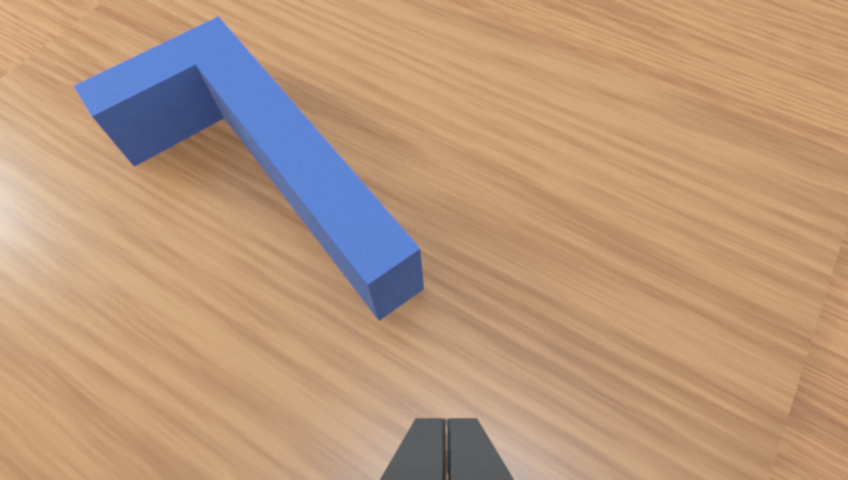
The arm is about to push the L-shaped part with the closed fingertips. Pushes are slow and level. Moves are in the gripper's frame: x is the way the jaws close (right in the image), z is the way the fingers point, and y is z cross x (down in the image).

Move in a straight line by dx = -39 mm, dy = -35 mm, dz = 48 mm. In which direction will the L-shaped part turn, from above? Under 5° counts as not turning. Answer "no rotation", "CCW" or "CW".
no rotation
